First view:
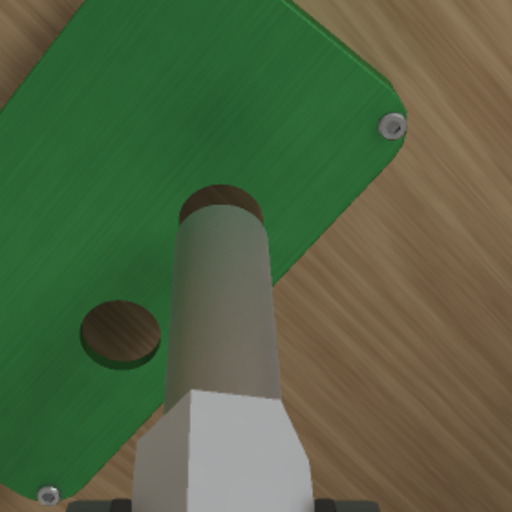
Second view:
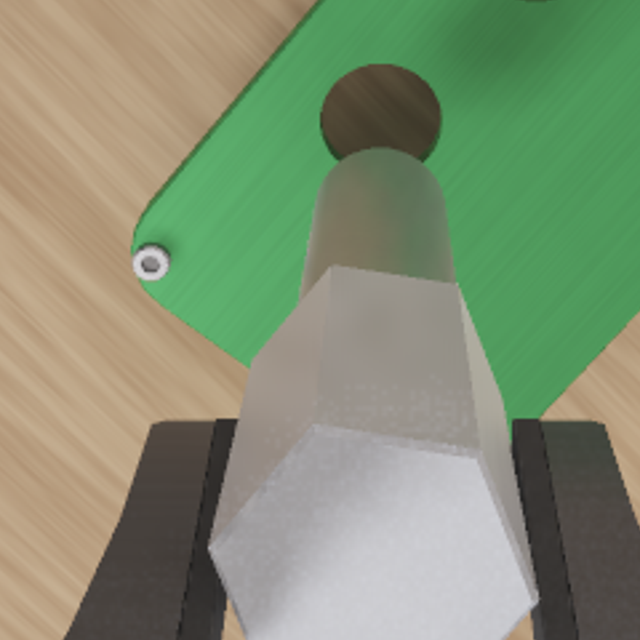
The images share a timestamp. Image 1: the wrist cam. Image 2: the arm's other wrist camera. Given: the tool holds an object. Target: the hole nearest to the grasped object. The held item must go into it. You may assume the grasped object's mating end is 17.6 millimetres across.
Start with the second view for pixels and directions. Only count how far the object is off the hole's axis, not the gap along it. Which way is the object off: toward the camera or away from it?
Away from the camera, 5.1 mm.

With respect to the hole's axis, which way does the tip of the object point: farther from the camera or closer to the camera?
Farther

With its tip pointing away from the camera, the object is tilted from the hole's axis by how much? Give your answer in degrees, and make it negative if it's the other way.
7
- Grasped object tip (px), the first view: (221, 244)
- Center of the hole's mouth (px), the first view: (220, 223)
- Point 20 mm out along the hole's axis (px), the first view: (220, 268)
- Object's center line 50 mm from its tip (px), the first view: (223, 440)
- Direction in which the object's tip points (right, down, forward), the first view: [-0.01, -0.48, 0.88]
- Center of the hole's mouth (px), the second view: (381, 121)
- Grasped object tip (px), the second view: (380, 212)
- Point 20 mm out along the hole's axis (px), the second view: (381, 176)
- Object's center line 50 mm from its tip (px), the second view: (377, 370)
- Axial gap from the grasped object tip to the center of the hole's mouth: 20.0 mm
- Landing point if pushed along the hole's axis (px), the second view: (380, 154)
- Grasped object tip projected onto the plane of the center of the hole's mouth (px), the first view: (221, 201)
